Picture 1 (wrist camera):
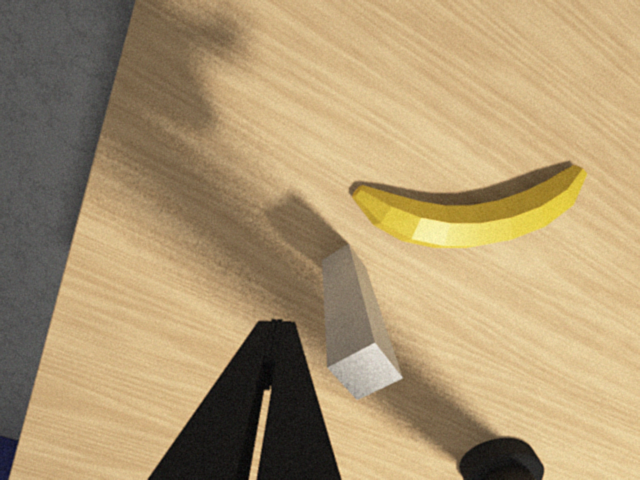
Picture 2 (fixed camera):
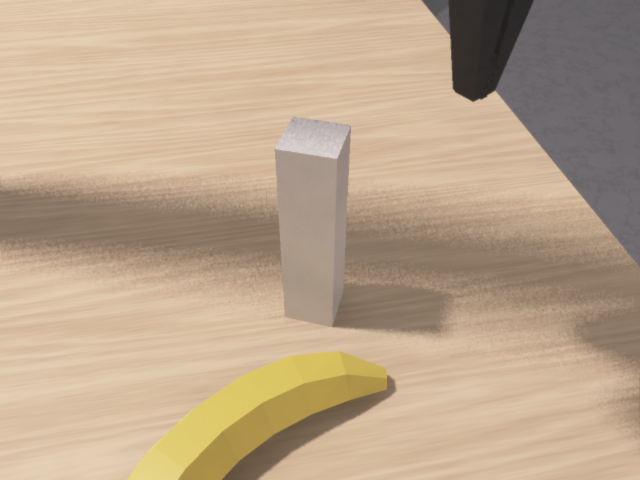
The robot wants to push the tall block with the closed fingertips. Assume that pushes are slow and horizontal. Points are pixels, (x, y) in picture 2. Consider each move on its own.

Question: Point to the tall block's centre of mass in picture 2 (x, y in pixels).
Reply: [314, 231]

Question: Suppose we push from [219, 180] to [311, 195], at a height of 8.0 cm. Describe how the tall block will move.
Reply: It starts to tip over.

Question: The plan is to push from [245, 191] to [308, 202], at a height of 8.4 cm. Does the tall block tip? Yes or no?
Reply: Yes
